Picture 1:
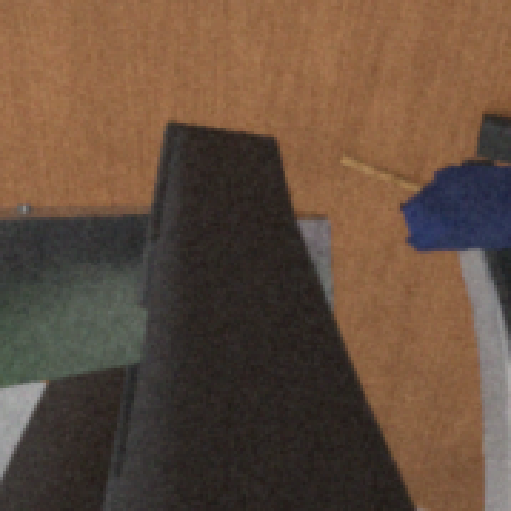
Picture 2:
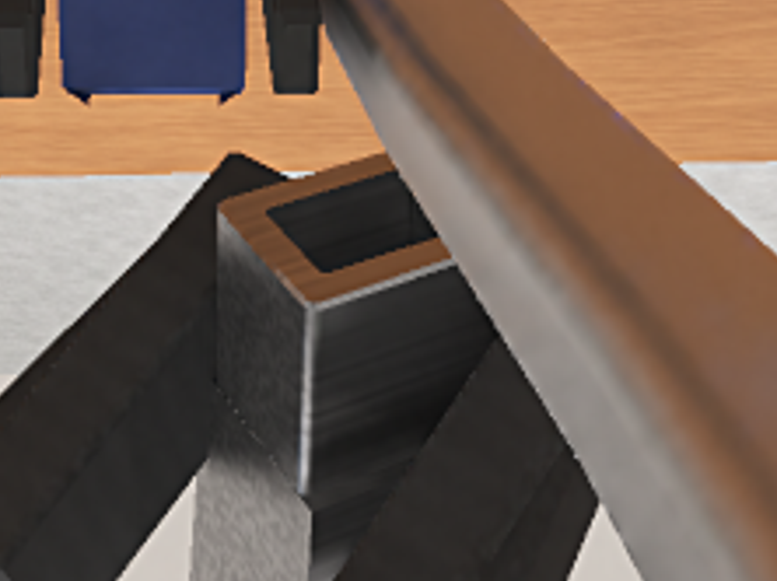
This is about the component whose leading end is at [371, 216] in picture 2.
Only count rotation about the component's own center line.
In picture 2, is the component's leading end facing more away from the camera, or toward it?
toward
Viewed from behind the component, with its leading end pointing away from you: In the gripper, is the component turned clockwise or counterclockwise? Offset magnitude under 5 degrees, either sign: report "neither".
counterclockwise
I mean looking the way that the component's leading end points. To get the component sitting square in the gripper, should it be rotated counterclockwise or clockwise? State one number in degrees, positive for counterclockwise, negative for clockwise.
-22.5
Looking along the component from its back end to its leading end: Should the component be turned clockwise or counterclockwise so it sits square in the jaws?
clockwise
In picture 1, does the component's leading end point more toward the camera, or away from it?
away
